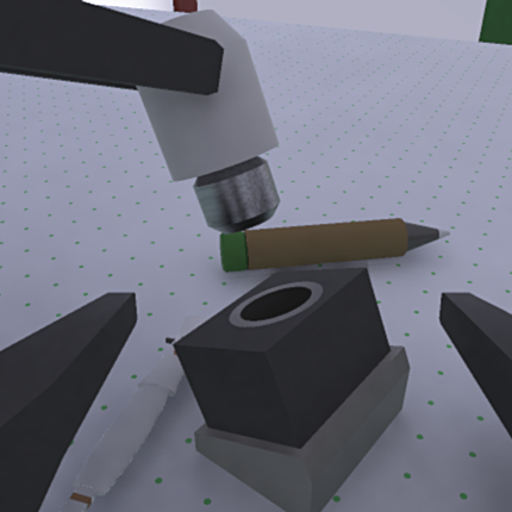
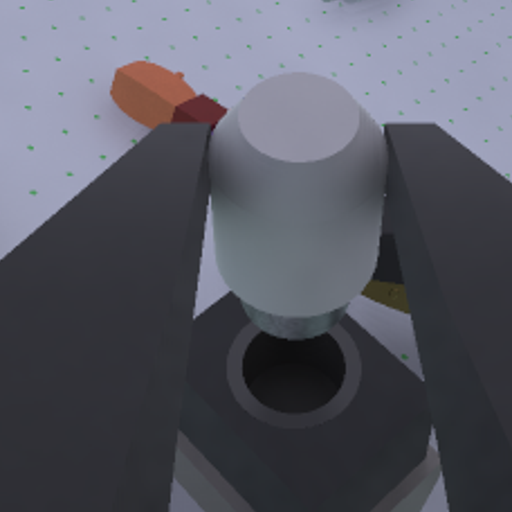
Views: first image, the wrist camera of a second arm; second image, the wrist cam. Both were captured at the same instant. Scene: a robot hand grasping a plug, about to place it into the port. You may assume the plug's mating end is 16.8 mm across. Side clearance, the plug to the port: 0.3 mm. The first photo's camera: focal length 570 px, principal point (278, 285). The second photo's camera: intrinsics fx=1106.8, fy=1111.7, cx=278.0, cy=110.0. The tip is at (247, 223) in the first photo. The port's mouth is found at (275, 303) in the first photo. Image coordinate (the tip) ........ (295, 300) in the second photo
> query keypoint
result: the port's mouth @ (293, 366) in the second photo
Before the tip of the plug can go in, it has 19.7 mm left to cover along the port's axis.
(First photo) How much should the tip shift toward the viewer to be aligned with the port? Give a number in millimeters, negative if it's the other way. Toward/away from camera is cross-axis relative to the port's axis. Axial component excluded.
0.0
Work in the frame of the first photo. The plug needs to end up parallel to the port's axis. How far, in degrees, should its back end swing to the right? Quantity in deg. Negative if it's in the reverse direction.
0
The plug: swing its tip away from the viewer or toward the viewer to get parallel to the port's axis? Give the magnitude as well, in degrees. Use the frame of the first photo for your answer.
0°
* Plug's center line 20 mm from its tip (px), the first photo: (216, 134)
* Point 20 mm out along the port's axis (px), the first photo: (247, 222)
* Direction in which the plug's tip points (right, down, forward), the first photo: [0.31, 0.90, 0.31]
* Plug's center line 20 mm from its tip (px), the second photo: (296, 221)
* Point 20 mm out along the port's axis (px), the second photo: (295, 299)
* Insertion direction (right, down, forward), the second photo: [0.00, 0.68, 0.73]
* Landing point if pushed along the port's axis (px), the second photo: (293, 366)
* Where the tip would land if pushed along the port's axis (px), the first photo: (275, 303)
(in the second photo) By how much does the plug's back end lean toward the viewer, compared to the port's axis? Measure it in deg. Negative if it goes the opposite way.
0
